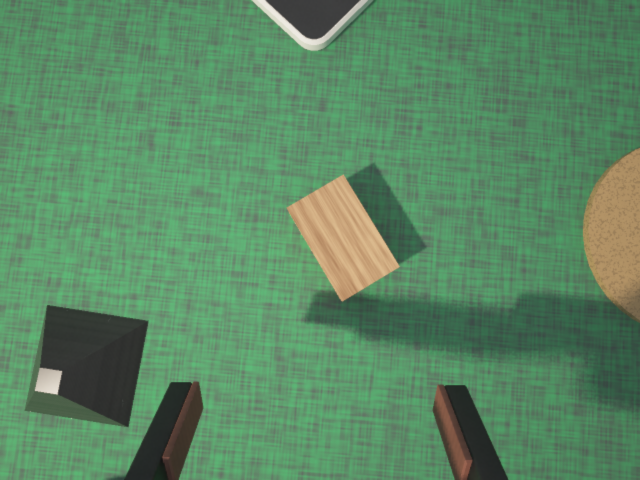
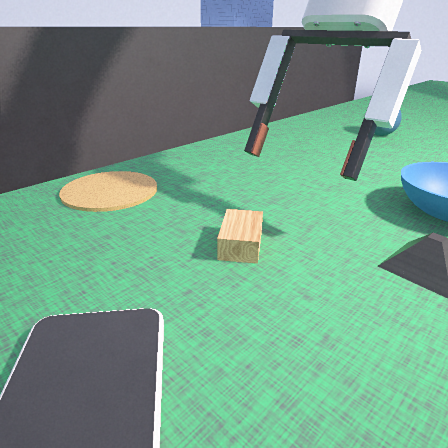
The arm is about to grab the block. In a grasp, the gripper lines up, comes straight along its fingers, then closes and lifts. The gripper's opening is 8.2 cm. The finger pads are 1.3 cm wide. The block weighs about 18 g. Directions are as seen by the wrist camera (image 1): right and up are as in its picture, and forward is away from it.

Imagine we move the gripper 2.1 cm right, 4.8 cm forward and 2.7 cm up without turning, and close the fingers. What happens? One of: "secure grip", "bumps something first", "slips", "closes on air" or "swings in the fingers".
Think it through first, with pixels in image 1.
Open fingertips: [277, 297] and [447, 299]
Their height above the table: 0.9 cm
Way in: clear.
The fingers overlap it by 0.9 cm from their tips.
They meet a corner or a slope.
That's too steep for friction to hold.
Answer: slips

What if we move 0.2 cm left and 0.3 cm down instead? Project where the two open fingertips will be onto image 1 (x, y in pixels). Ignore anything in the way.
[197, 403] and [429, 406]

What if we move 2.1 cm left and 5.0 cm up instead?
[142, 252] and [374, 254]

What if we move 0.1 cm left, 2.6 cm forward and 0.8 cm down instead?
[219, 387] and [413, 389]

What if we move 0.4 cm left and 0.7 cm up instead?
[189, 375] and [422, 378]

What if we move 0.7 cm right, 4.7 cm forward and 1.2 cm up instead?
[248, 329] and [419, 331]

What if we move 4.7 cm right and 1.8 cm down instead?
[336, 445] and [569, 447]

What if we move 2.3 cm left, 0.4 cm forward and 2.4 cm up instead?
[141, 322] and [367, 325]
